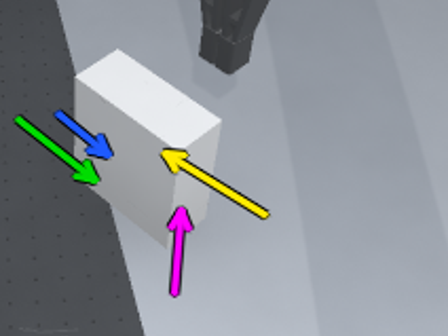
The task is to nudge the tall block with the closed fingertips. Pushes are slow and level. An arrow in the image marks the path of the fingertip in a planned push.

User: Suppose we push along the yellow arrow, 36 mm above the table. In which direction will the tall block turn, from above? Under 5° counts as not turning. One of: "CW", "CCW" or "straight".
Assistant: straight

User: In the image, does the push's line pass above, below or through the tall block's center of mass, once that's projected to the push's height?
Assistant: Through it

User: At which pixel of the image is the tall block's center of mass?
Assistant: (142, 149)

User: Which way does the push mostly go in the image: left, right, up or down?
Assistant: left

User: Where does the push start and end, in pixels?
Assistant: From (265, 214) to (165, 153)
